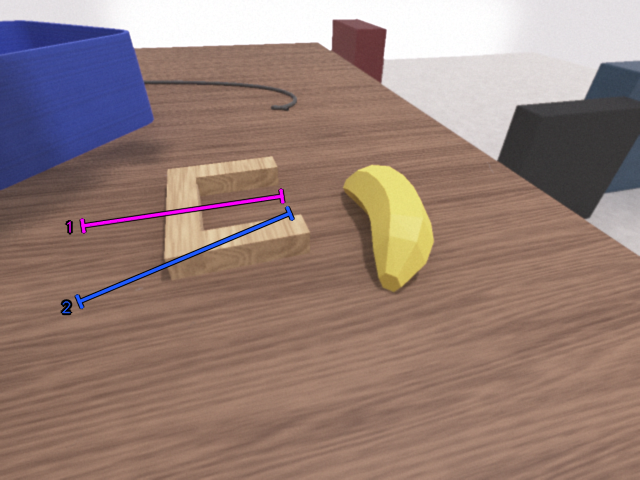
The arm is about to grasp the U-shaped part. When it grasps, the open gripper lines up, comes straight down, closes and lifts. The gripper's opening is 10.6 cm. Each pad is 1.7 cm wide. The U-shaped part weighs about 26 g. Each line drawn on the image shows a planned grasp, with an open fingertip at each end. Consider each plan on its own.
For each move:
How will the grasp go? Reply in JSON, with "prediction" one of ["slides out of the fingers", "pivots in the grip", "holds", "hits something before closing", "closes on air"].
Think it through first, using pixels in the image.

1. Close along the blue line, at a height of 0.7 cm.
Open fingertips: (79, 301) and (289, 213)
Way in: clear.
The fingers overlap it by 0.7 cm from their tips.
Width at the pads: 5.0 cm
Once gripped, the pads press on it about 20° from head-on.
Weight: about 26 g
Center of mass: (217, 208), 3.6 cm horizontally from the middle of where it's gripped
The pads can hold that.
Answer: {"prediction": "holds"}

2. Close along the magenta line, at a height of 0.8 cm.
Open fingertips: (83, 225) and (281, 196)
Way in: clear.
The fingers overlap it by 0.5 cm from their tips.
Width at the pads: 1.6 cm
Once gripped, the pads press on it head-on.
Weight: about 26 g
Center of mass: (217, 208), 1.8 cm horizontally from the middle of where it's gripped
The pads can hold that.
Answer: {"prediction": "holds"}
